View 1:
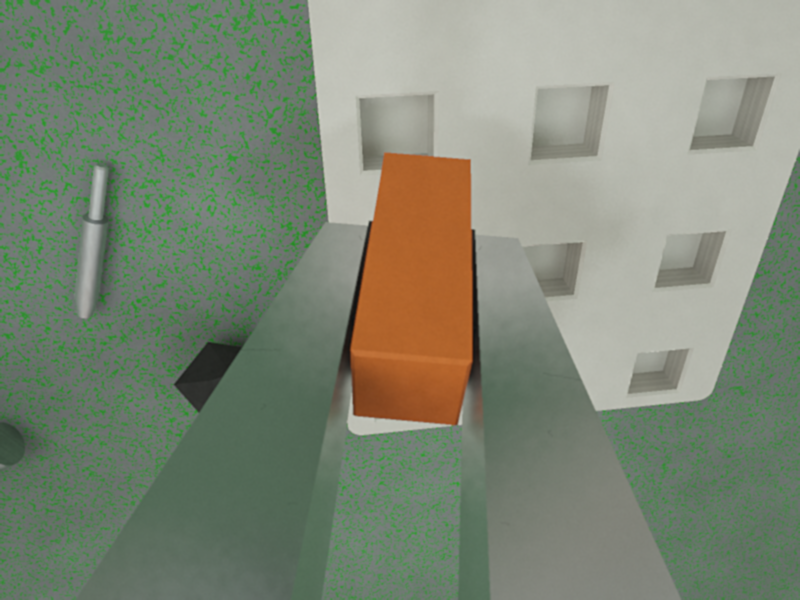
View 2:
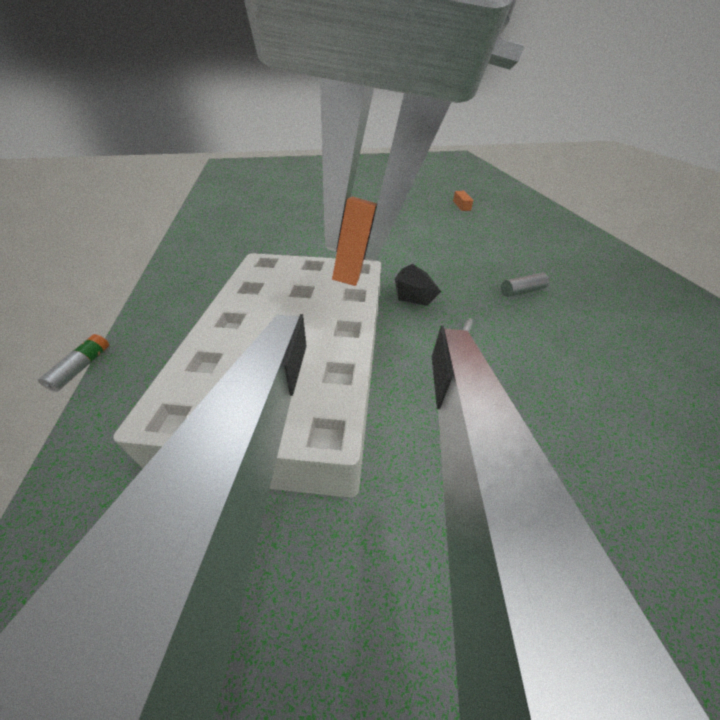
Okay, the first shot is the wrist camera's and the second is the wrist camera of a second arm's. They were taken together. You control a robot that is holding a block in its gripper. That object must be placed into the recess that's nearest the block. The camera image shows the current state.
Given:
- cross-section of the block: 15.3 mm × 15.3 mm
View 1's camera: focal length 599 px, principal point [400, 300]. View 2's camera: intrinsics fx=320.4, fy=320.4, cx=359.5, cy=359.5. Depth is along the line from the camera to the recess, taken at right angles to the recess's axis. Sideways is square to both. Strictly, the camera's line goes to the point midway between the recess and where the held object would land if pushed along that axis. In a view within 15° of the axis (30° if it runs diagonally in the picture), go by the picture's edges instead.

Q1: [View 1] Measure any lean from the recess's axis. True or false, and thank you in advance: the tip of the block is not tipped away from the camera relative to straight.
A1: True
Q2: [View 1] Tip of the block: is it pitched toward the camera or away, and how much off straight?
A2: Toward, 9°
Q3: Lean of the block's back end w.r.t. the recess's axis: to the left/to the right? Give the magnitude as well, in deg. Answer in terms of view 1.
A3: 15° left
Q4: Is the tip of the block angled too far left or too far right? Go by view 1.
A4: Too far right
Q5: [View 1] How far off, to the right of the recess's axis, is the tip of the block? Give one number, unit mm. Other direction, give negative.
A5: 1.1
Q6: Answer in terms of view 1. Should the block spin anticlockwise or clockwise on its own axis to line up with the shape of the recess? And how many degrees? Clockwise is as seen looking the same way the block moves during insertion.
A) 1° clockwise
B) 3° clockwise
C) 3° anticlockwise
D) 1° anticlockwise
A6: C
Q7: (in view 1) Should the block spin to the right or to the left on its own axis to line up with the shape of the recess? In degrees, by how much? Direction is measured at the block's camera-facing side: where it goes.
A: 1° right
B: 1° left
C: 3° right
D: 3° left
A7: D
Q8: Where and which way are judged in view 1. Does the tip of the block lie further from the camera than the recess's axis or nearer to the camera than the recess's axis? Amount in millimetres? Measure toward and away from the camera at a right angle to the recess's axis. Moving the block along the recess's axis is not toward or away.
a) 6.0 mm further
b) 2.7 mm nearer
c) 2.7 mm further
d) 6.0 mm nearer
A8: b
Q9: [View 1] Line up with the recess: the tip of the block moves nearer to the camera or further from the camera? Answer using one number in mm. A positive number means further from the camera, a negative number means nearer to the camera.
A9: 2.7
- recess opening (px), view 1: [398, 134]
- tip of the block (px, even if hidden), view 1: [424, 189]
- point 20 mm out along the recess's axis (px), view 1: [409, 164]
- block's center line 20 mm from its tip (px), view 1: [418, 263]
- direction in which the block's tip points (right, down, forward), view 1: [0.08, -0.73, 0.68]
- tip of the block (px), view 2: [345, 279]
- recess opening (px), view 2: [347, 328]
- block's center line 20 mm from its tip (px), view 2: [352, 247]
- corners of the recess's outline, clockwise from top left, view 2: [337, 319], [361, 321], [358, 337], [333, 335]
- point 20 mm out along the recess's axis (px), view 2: [347, 304]
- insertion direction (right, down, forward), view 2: [-0.01, 0.71, 0.71]
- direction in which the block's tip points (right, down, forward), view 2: [-0.23, 0.82, 0.52]
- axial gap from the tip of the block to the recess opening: 40.9 mm
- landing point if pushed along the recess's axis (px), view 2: [346, 330]
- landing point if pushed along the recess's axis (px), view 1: [398, 122]
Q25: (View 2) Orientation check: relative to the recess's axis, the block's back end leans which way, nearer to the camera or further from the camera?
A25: further
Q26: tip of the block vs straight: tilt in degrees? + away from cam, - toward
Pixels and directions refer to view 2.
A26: -12°
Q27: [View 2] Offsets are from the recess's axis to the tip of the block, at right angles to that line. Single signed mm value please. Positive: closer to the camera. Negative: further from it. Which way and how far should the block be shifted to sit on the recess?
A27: -2.9
